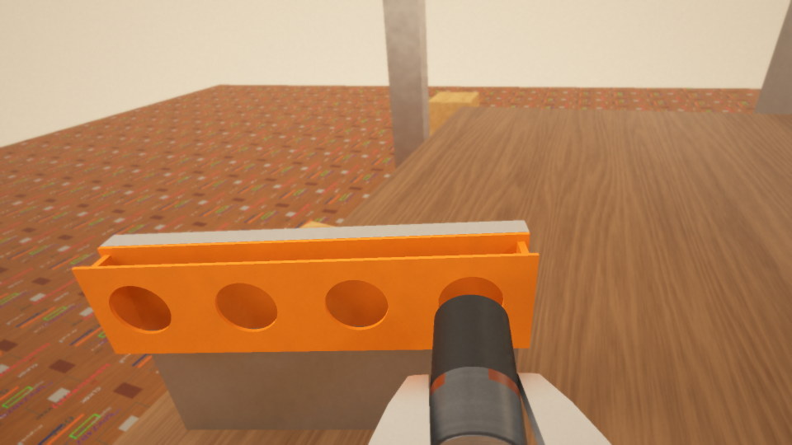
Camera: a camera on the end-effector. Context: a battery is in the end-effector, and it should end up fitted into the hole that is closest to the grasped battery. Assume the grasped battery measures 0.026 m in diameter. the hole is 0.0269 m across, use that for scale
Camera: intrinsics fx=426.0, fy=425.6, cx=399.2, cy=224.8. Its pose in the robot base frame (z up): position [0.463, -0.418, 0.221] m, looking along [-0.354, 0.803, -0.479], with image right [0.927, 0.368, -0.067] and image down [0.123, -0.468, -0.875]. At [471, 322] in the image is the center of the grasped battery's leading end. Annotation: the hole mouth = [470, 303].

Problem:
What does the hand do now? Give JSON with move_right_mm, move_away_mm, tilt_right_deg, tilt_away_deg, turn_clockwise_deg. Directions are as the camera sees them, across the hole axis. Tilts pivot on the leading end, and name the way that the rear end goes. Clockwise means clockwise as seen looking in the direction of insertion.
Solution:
{"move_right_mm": 1.0, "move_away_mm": 11.6, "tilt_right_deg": 4, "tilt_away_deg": -2, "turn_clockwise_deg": 0}
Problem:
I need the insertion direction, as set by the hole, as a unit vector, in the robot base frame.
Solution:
[-0.32, 0.95, 0.00]
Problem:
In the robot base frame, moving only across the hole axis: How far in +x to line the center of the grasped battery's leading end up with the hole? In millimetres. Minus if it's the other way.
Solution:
2.3
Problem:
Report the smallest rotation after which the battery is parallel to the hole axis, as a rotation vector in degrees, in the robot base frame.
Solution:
[-2, -1, 4]
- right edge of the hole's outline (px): [503, 299]
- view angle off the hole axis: 40 degrees
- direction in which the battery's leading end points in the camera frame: [0.11, -0.52, 0.85]
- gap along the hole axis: 24.2 mm
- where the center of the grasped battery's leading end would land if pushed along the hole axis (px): [465, 281]
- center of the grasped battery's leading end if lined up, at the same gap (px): [477, 346]
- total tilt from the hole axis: 5 degrees
